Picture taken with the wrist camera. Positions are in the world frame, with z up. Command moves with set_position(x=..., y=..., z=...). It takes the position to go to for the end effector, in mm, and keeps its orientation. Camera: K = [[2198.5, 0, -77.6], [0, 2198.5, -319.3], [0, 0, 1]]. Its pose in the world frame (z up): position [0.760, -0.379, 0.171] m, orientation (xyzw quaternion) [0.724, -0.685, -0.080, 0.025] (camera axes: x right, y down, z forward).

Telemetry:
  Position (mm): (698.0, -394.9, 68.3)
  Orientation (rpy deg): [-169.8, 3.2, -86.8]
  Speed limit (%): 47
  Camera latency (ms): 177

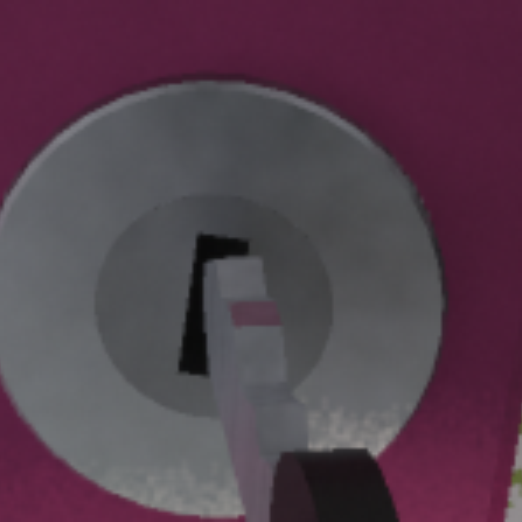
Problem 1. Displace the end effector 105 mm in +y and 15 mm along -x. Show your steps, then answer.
Now at (698.0, -394.9, 68.3)
Move by (-15.0, 105.0, 0.0)
x: 698.0 - 15.0 = 683.0
y: -394.9 + 105.0 = -289.9
z: 68.3 + 0.0 = 68.3
=> set_position(x=683.0, y=-289.9, z=68.3)

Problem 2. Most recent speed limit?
47%
